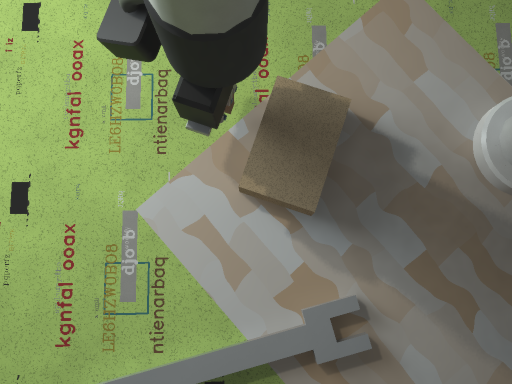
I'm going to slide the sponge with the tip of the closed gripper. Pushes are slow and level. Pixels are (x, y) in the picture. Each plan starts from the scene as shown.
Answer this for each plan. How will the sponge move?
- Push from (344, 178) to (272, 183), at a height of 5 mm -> It slides, and turns clockwise by about 35° (seen from above).
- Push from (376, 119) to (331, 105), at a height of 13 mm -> It slides, and turns counterclockwise by about 10° (seen from above).
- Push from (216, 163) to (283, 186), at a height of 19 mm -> It slides, and turns counterclockwise by about 30° (seen from above).
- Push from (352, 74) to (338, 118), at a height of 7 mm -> It slides, and turns clockwise by about 5° (seen from above).
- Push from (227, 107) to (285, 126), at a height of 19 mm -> It slides, and turns clockwise by about 10° (seen from above).
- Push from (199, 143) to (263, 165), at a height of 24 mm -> It slides, and turns counterclockwise by about 10° (seen from above).
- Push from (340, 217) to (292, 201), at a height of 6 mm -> It slides, and turns clockwise by about 15° (seen from above).
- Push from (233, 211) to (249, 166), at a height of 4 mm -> It slides, and turns clockwise by about 15° (seen from above).
